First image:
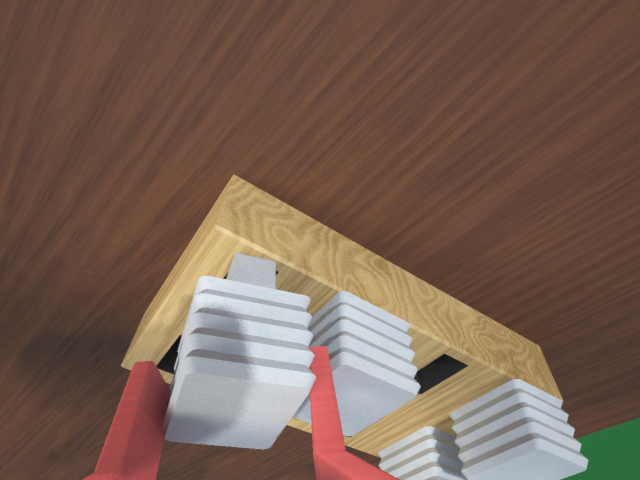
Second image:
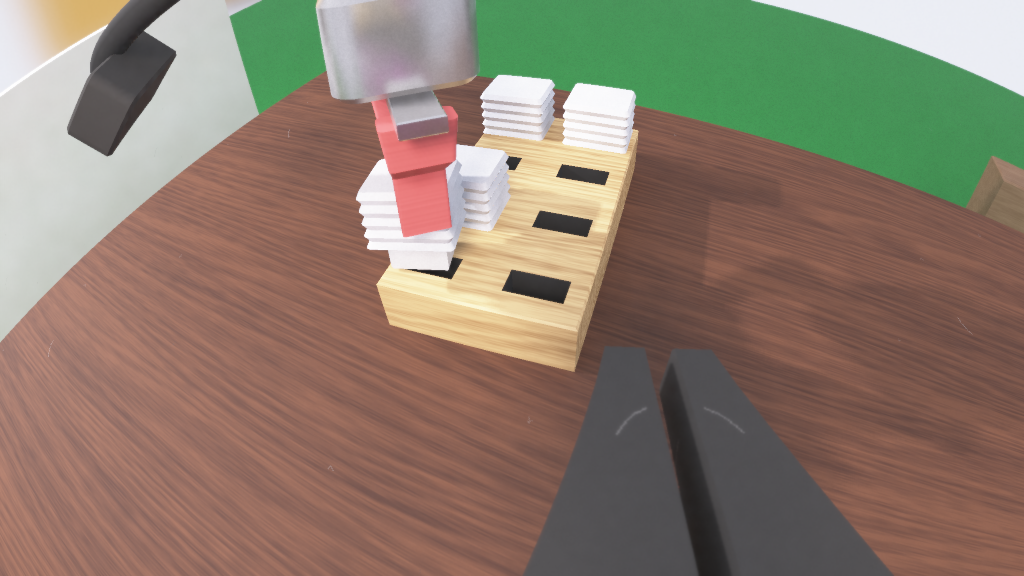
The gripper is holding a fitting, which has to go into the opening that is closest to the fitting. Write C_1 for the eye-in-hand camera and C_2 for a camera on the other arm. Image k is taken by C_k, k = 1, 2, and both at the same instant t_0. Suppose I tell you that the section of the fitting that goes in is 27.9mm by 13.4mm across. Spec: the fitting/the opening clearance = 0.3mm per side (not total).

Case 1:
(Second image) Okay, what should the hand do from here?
Tilt the fitting's rear end 6° toward the camera, pivoting on its tip. Turn it 13° clockwise, as seen from its rear end. Move the fitting 2.8 mm right and 1.7 mm toward the camera. Then guide it straight in.
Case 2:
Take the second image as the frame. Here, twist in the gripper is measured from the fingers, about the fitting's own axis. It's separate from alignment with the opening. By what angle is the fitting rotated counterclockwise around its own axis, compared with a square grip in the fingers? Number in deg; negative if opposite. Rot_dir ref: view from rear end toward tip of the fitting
-24
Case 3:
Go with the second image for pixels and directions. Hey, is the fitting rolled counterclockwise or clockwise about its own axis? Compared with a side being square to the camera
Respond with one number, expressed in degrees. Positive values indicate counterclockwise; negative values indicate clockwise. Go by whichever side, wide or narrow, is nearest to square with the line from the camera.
-20
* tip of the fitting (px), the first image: [244, 283]
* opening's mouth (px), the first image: [241, 287]
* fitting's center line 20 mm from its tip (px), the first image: [240, 331]
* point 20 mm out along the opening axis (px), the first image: [229, 333]
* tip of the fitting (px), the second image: [423, 260]
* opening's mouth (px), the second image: [430, 263]
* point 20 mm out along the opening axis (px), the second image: [423, 231]
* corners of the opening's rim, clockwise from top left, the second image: [410, 248], [463, 259], [451, 279], [397, 267]
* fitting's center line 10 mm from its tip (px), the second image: [420, 243]
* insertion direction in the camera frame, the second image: [0.04, 0.69, 0.72]
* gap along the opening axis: 0.8 mm
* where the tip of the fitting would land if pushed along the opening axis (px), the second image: [423, 262]
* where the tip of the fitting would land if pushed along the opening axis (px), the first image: [245, 281]
